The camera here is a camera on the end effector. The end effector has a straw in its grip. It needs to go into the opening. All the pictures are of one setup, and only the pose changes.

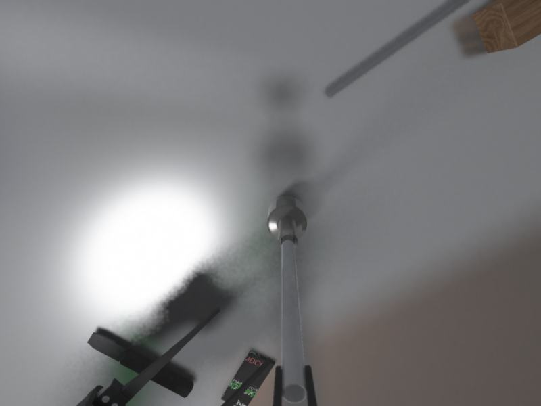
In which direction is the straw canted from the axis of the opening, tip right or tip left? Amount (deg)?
0°
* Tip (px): [287, 245]
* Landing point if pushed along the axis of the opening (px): [287, 241]

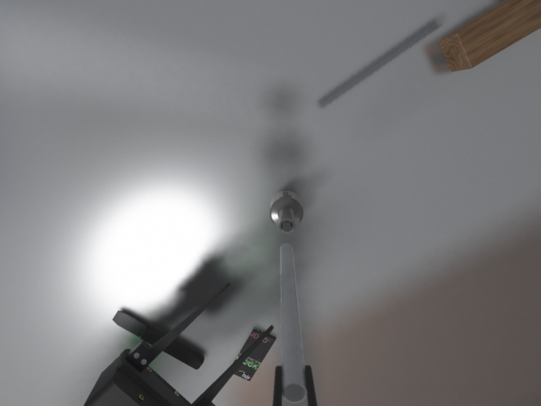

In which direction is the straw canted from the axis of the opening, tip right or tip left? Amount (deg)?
1° left
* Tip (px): [286, 248]
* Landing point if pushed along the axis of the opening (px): [285, 220]

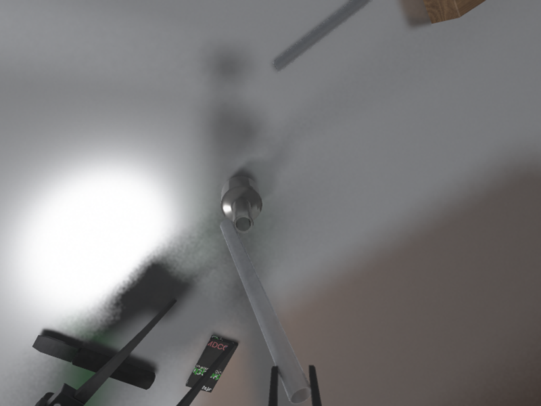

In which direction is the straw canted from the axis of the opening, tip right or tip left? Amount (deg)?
12° left
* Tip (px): [226, 225]
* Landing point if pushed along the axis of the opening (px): [226, 219]

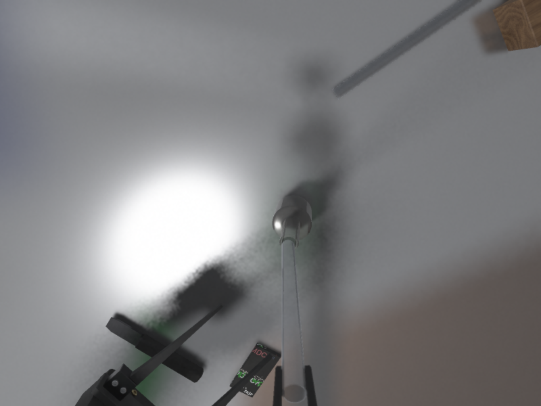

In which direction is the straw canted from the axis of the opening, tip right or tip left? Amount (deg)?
5° left
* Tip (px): [287, 245]
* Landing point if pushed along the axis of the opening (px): [288, 239]

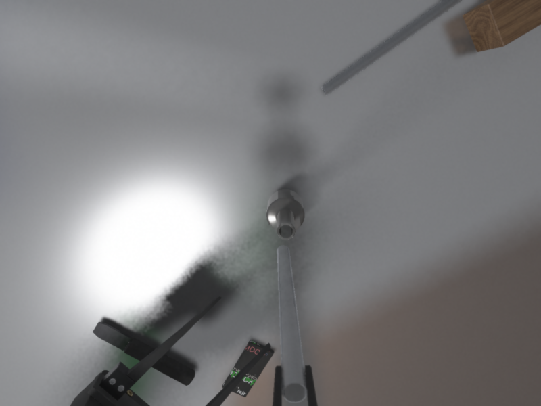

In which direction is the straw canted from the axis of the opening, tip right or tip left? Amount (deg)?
2° left
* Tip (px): [283, 250]
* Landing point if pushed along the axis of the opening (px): [283, 239]

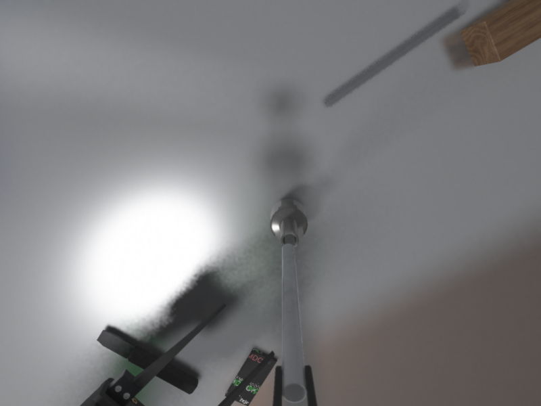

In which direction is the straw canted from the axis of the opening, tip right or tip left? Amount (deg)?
0°
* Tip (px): [288, 249]
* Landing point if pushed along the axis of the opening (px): [287, 236]

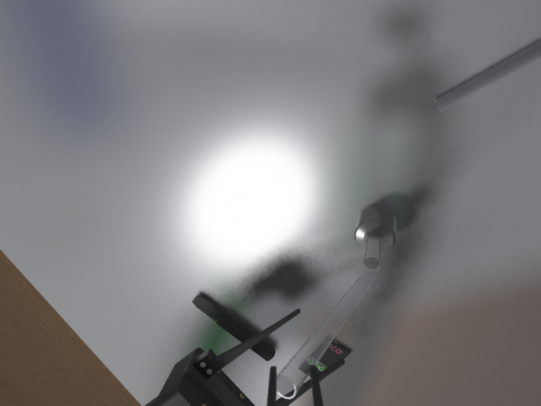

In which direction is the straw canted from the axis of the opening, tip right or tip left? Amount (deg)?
11° right
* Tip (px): [367, 276]
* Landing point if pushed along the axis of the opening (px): [370, 259]

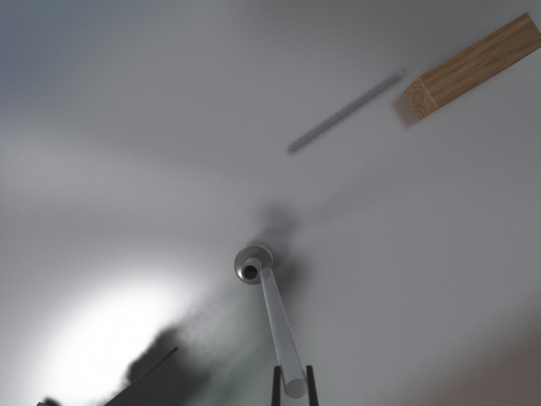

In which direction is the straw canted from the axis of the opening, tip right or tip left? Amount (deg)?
7° left
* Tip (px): [266, 273]
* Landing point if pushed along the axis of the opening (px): [266, 271]
